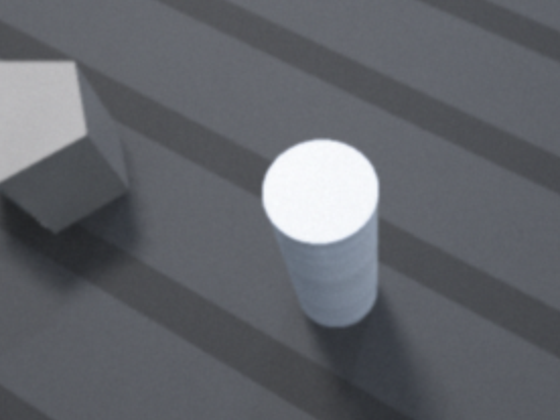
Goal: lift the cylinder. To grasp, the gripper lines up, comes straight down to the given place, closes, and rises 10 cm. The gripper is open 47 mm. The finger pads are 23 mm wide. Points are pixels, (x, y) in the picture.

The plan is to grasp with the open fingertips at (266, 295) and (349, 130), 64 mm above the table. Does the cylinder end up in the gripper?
Yes
